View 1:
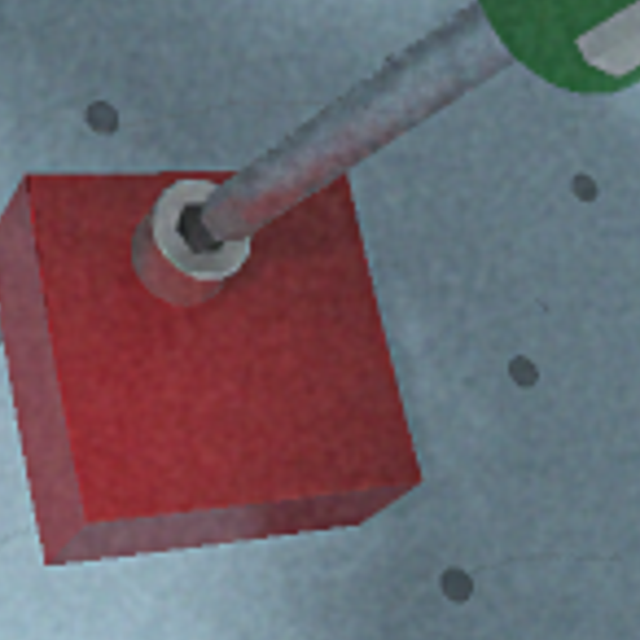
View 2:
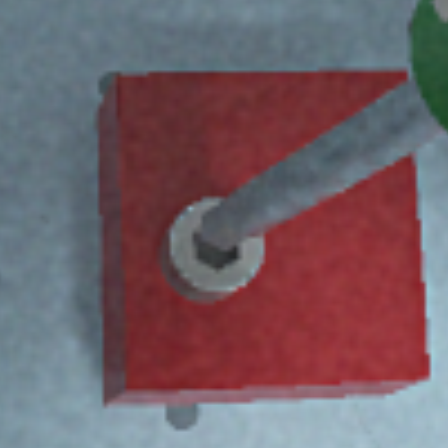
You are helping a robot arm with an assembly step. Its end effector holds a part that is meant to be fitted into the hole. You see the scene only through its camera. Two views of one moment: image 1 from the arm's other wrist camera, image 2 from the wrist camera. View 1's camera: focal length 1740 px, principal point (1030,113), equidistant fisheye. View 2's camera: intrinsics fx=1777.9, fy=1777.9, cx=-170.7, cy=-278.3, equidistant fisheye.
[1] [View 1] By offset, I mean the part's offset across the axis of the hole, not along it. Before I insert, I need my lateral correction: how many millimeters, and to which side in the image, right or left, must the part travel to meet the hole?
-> 1 mm, left
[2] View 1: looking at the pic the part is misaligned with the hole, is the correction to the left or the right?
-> to the left
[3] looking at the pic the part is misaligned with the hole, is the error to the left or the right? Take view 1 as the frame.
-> to the right
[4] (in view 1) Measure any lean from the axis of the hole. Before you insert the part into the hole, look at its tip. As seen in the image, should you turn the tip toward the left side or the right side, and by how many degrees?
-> The right side, 6 degrees
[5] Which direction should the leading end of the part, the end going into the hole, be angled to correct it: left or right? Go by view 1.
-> right
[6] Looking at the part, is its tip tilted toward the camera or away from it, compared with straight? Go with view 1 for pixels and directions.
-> away
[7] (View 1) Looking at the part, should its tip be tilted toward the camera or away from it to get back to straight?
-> toward
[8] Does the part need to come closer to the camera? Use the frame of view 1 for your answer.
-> Yes.
